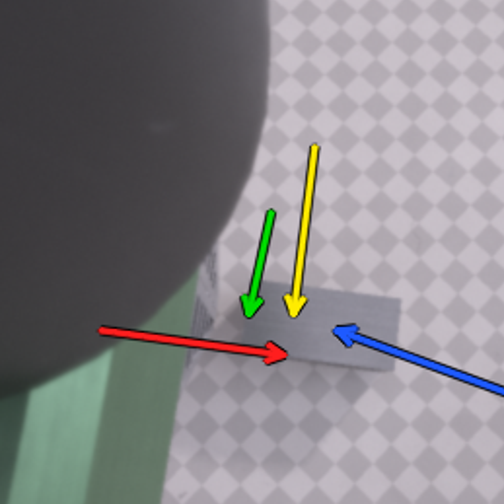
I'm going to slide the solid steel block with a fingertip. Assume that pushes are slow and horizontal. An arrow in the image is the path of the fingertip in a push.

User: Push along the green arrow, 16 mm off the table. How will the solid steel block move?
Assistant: It slides, and turns counterclockwise by about 30° (seen from above).
